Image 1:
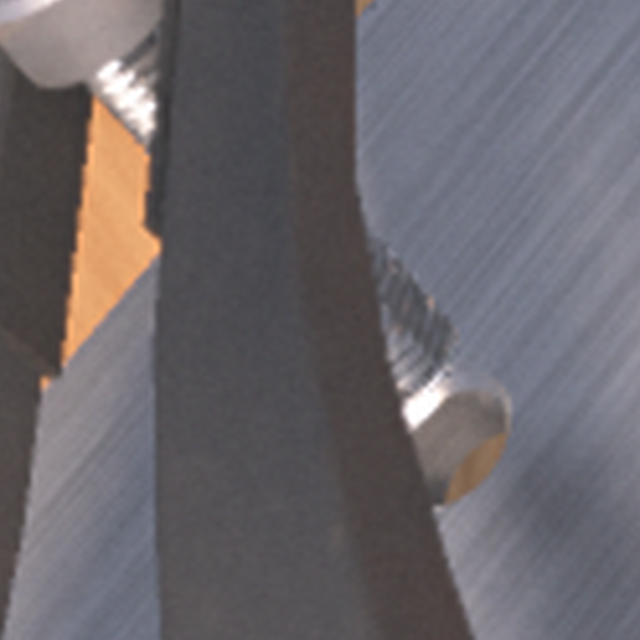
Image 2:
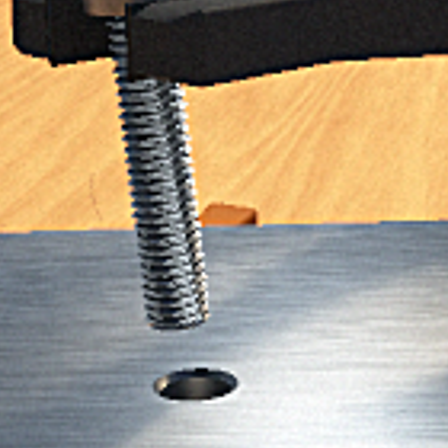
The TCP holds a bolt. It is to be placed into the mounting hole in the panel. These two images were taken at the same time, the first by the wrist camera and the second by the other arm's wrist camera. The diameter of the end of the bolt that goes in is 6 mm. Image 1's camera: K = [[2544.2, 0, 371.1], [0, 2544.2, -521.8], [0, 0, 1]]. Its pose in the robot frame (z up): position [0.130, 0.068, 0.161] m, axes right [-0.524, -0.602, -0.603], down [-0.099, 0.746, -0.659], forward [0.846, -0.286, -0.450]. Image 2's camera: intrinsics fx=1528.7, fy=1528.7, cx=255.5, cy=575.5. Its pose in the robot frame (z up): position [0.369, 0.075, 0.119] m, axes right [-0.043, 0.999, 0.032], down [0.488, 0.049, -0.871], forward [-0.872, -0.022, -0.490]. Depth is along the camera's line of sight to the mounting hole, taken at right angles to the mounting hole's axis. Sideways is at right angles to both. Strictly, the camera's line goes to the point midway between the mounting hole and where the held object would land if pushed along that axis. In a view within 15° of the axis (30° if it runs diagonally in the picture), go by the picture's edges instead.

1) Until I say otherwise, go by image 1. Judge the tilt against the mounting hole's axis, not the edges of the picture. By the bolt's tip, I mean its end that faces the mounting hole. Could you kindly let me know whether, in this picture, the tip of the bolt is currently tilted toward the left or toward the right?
The tip is tilted toward the left.
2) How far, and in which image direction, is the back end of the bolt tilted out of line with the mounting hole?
3° to the right
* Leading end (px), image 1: (412, 363)
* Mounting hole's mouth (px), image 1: (448, 439)
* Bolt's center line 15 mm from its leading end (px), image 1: (251, 178)
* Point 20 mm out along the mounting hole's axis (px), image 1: (228, 217)
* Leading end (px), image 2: (177, 319)
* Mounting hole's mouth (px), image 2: (195, 384)
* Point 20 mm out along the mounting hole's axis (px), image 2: (181, 168)
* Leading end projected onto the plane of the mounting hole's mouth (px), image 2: (182, 380)
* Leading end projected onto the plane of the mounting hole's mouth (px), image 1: (474, 426)
